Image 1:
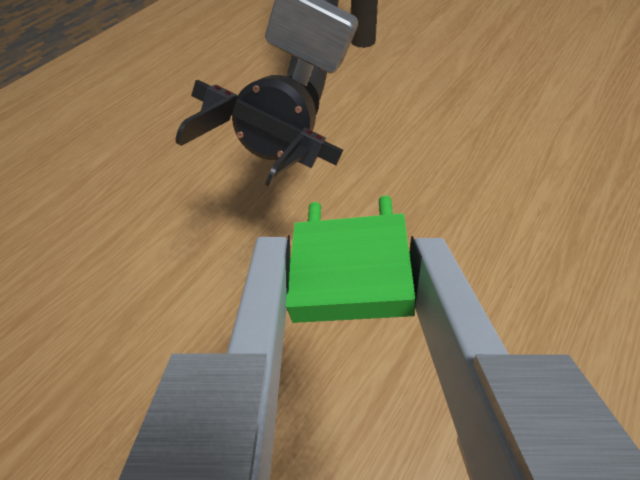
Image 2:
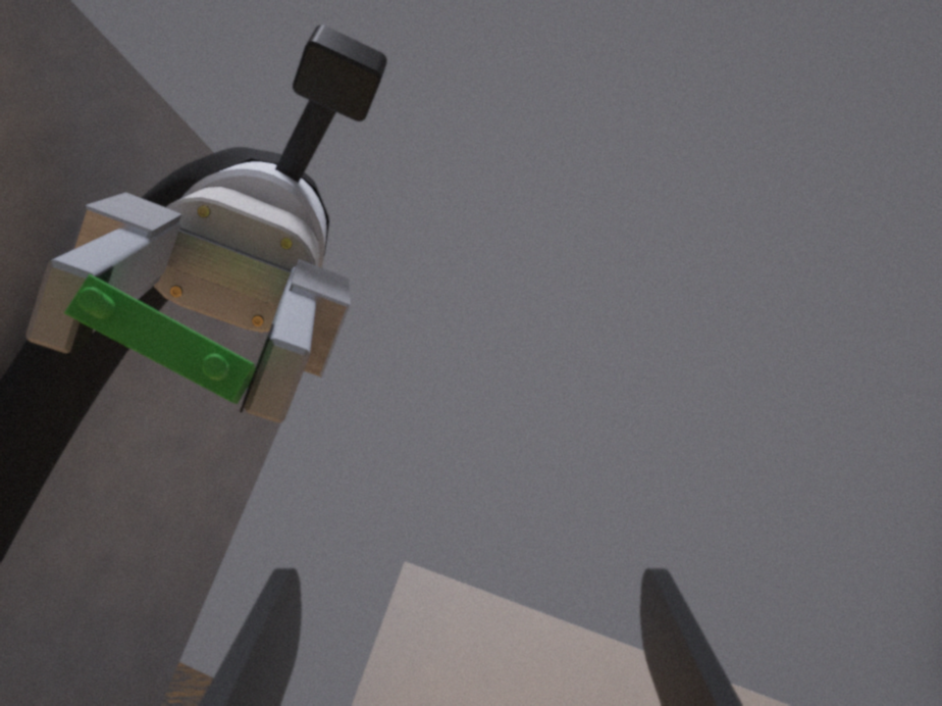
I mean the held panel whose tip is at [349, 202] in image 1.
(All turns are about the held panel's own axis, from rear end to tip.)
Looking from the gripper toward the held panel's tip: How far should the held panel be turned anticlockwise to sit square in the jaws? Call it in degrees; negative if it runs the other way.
-10
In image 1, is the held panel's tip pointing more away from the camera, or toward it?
away
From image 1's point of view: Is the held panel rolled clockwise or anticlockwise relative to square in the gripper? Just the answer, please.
anticlockwise
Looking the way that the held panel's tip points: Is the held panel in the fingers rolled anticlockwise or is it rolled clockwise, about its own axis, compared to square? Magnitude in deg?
anticlockwise, 10°
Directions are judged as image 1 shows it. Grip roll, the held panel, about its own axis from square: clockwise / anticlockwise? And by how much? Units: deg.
anticlockwise, 10°
